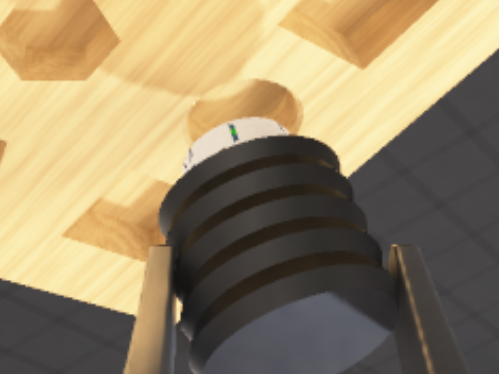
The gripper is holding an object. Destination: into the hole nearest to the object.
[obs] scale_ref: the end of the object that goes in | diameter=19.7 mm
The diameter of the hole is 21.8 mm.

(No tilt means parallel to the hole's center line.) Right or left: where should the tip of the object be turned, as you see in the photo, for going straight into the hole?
right
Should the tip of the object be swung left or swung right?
It should be swung right.
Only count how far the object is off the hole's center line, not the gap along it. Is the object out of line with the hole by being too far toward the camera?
Yes
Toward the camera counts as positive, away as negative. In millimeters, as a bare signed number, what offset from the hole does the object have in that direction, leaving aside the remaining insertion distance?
6.6
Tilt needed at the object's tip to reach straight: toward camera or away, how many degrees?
Away, 4°
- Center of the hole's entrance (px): (243, 123)
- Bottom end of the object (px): (236, 153)
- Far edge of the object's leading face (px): (242, 182)
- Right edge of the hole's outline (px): (298, 110)
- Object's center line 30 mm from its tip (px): (299, 337)
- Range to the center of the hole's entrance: 14.5 cm
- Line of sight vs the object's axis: 58°
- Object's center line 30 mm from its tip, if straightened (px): (274, 336)
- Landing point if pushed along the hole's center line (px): (226, 102)
